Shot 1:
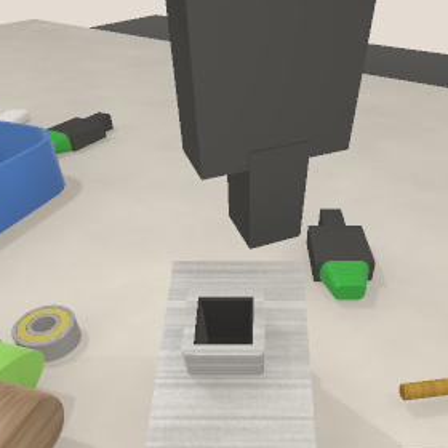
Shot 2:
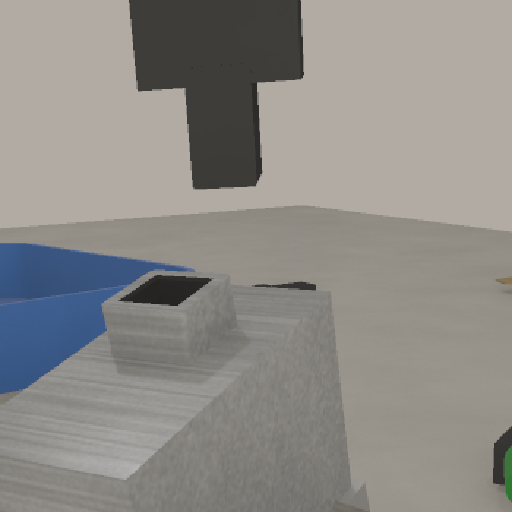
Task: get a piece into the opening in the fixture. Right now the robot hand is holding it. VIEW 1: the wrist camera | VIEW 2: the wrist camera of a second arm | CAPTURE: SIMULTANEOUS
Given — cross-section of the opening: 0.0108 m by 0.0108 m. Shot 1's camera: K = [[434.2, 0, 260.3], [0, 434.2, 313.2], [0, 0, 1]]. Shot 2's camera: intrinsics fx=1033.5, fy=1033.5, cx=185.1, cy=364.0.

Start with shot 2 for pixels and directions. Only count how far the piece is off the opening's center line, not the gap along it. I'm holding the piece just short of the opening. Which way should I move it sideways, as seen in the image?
Left.

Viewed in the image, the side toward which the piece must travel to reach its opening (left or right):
Left

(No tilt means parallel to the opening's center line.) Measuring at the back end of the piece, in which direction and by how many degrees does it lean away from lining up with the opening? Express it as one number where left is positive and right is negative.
-5°

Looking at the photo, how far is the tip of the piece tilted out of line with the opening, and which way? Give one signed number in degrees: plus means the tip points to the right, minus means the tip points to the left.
-5°

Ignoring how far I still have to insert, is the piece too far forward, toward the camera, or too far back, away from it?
It's too far back.

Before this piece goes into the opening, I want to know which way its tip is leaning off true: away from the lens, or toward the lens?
Toward the lens
